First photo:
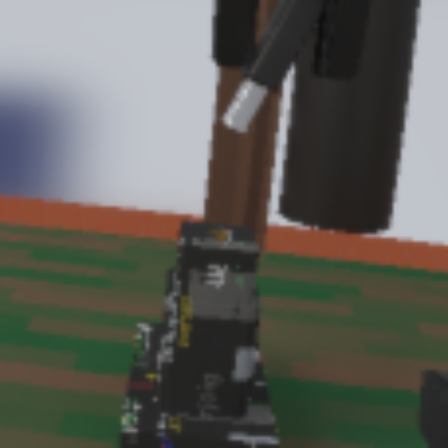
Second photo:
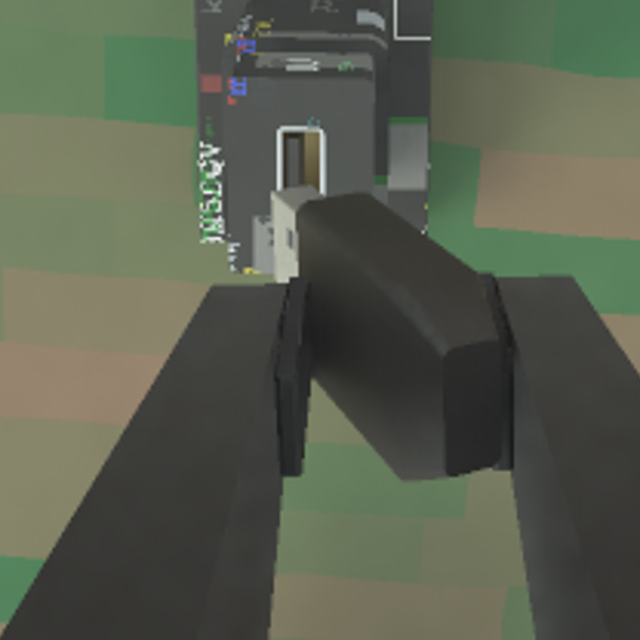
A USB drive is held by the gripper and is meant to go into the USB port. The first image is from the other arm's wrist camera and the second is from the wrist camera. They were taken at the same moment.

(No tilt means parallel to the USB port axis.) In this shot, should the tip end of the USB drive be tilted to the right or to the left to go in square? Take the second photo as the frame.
It should be tilted to the right.
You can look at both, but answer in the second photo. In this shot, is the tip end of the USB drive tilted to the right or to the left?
It's tilted to the left.
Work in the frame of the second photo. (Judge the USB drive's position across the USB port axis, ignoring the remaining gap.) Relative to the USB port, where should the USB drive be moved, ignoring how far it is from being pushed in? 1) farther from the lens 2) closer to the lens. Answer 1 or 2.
1
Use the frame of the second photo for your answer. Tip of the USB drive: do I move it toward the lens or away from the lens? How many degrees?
Toward the lens, 6°
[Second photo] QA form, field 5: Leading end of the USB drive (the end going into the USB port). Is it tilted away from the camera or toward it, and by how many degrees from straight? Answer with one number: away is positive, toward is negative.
6°
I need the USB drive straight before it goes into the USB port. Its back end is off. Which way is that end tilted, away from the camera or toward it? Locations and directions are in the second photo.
Toward the camera.
